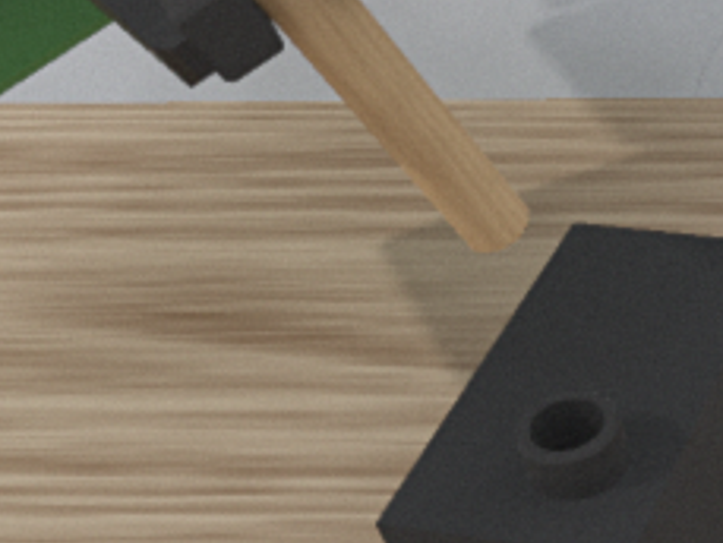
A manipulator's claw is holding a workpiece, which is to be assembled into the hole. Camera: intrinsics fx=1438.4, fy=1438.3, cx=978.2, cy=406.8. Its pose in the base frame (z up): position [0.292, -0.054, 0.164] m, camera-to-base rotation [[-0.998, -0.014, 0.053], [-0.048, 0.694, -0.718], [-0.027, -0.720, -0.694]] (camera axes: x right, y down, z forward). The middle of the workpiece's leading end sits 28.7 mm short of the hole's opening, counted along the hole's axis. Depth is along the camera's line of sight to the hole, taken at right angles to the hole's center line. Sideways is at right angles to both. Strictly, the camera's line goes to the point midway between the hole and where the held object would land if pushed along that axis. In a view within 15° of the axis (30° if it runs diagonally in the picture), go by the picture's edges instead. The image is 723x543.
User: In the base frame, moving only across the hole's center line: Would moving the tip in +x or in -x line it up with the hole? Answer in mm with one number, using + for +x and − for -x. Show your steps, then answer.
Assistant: Move right ≈ 0.3 mm, along [-0.90, -0.44, 0.00]
Move away from the camera ≈ -2.2 mm, along [0.44, -0.90, 0.00]
x: 0.3 × -0.9 + -2.2 × 0.44 = -1.2 mm
Final answer: -1.2
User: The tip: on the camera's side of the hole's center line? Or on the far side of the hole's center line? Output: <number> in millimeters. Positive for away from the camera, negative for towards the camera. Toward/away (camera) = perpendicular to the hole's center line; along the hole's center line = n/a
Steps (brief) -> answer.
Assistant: Tip at (502, 230), hole at (566, 424)
Gap along the axis ≈ 28.7 mm
Pushed straight in, it lands at (560, 414)
Its miss has a component of 11.8 px away from the camera
Scale that way ≈ 5.32 px/mm
Offset = 11.8 / 5.32 = 2.2 mm
Final answer: 2.2
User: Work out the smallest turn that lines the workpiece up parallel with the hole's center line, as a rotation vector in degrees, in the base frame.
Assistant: [10, -16, 0]
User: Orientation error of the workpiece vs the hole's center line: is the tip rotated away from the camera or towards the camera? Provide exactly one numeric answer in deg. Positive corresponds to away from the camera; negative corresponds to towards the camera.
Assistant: 2
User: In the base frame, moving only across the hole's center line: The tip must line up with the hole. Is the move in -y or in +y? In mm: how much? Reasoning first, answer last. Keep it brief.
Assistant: Move right ≈ 0.3 mm, along [-0.90, -0.44, 0.00]
Move away from the camera ≈ -2.2 mm, along [0.44, -0.90, 0.00]
y: 0.3 × -0.44 + -2.2 × -0.9 = 1.8 mm
Final answer: +y, 1.8 mm
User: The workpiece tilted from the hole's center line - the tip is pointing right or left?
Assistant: Right
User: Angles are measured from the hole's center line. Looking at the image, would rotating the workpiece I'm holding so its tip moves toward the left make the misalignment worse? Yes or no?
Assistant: No
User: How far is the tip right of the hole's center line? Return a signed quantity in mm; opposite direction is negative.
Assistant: -0.3
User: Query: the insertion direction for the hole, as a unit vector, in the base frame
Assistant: [0.00, 0.00, -1.00]
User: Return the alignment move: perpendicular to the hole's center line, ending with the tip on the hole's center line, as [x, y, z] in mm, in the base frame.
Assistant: [-1.3, 1.9, 0.0]
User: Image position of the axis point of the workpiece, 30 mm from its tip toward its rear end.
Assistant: (328, 23)
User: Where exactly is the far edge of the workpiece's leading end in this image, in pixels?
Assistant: (496, 214)
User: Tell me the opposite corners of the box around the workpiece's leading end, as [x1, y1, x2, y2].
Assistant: [477, 209, 526, 251]
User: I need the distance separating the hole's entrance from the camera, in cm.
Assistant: 18.7 cm
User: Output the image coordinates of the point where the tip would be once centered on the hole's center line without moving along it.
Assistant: (508, 240)
